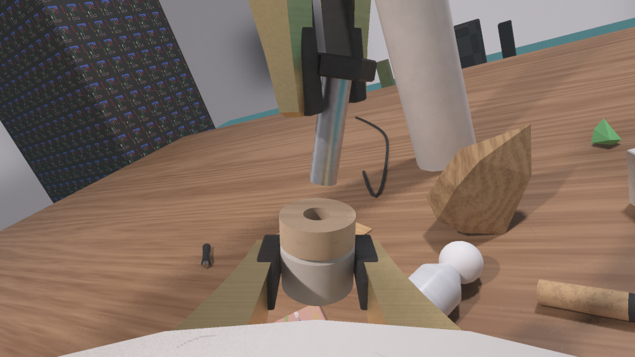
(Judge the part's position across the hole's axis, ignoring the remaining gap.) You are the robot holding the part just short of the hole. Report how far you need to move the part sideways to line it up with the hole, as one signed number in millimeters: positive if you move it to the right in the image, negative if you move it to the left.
-1.4 mm

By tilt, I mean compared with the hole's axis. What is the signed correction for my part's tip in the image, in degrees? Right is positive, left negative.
7.2°

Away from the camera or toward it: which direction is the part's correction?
Away from the camera.

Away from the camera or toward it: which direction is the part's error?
Toward the camera.

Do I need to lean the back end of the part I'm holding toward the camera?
Yes.
